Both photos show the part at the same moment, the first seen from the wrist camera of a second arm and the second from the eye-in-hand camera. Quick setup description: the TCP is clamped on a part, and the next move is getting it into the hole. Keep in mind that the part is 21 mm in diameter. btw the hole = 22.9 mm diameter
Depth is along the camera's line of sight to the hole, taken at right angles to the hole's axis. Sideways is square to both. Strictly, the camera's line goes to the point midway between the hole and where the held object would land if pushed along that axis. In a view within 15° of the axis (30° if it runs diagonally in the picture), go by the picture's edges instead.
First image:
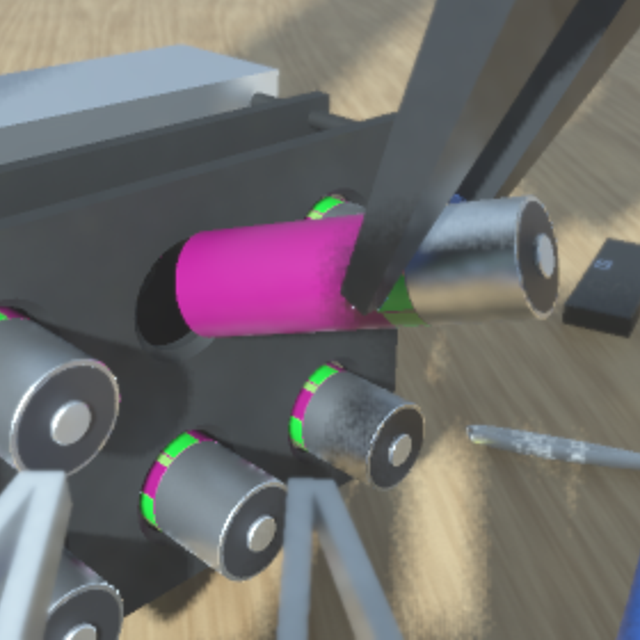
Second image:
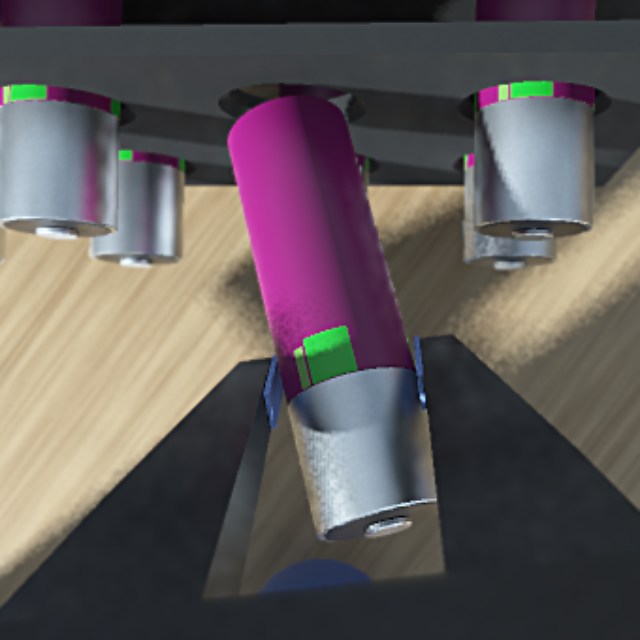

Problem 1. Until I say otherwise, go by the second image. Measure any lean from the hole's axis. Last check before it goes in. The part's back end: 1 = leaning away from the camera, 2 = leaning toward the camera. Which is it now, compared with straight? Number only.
2

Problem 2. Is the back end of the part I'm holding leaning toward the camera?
Yes.

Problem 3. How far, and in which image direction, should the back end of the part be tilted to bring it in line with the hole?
13° to the left

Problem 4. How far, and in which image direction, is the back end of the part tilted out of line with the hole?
13° to the right

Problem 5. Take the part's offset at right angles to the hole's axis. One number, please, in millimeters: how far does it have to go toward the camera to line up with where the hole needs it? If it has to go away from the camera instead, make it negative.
-5 mm

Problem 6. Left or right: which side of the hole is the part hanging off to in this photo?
left

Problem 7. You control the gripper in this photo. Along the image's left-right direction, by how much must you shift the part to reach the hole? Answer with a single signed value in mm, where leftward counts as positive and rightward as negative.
-1 mm
